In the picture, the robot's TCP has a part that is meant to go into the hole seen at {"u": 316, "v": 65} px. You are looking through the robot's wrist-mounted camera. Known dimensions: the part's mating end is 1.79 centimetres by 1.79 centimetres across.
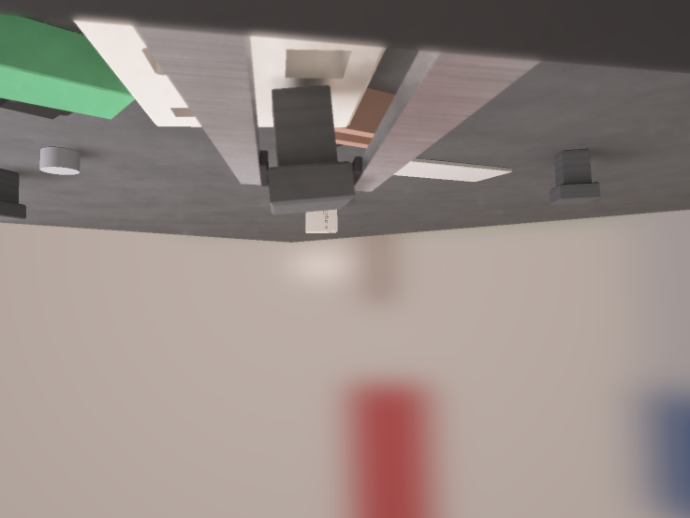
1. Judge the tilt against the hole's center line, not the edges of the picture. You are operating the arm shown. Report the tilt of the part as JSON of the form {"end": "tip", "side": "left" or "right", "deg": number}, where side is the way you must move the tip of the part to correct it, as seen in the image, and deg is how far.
{"end": "tip", "side": "right", "deg": 4}
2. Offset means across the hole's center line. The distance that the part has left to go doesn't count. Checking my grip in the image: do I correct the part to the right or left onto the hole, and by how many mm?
Right, 5.5 mm
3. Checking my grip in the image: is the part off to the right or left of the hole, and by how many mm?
Left, 5.5 mm
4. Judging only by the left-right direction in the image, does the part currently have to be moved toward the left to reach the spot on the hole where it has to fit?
No
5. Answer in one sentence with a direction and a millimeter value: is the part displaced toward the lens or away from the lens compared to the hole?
It is displaced 13.0 mm away from the lens.
